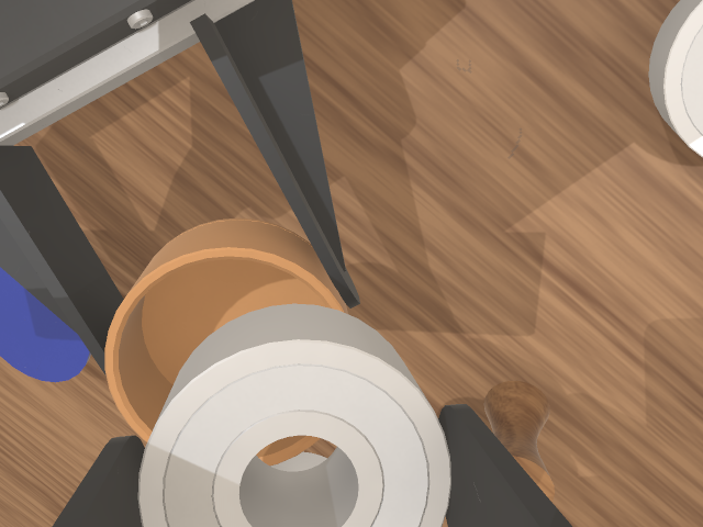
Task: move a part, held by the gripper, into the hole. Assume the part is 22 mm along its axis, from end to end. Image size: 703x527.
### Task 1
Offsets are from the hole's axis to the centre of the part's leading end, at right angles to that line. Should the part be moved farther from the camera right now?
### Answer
No
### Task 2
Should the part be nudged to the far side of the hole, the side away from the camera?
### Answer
No
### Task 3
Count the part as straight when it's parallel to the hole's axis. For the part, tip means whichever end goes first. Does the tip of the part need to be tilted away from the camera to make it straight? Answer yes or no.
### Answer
no
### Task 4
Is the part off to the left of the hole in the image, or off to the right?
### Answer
It's off to the right.
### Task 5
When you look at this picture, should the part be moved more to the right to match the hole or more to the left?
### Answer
left
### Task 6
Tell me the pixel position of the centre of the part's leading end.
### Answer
(295, 427)
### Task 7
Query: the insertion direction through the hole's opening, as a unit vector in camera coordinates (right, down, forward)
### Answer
[-0.10, -0.30, 0.95]
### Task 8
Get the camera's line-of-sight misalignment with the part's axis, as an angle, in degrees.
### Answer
25
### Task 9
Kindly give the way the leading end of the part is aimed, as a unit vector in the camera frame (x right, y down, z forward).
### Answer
[-0.12, -0.17, 0.98]
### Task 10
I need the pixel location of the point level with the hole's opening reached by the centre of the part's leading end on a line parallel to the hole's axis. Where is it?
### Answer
(294, 377)
